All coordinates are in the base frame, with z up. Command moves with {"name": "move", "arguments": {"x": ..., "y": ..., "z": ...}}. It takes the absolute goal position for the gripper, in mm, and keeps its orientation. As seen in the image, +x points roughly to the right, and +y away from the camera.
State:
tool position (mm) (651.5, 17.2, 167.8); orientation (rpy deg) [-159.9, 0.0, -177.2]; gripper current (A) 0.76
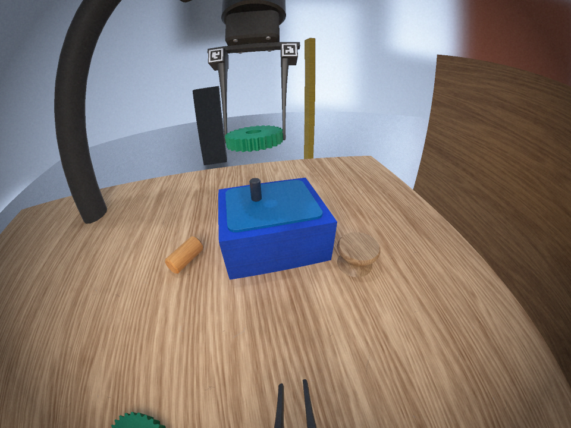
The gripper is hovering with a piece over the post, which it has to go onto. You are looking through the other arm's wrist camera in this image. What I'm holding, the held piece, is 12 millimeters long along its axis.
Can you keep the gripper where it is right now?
{"name": "move", "arguments": {"x": 651.5, "y": 17.2, "z": 167.8}}
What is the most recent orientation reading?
[-159.9, 0.0, -177.2]
